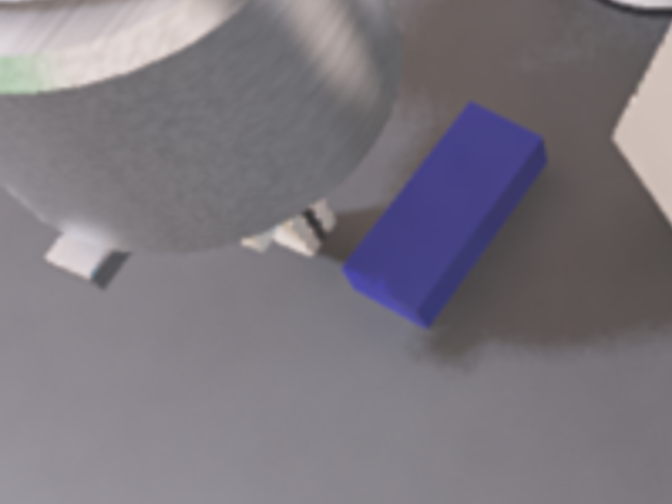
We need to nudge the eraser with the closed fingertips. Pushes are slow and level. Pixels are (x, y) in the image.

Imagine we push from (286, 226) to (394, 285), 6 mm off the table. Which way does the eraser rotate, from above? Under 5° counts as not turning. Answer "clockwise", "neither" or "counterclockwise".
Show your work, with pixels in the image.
In the image, it goes mostly right.
The center of mass is at (449, 212).
The push's line passes below the center of mass.
Pushing right, below the center of mass, turns it counterclockwise.
Answer: counterclockwise
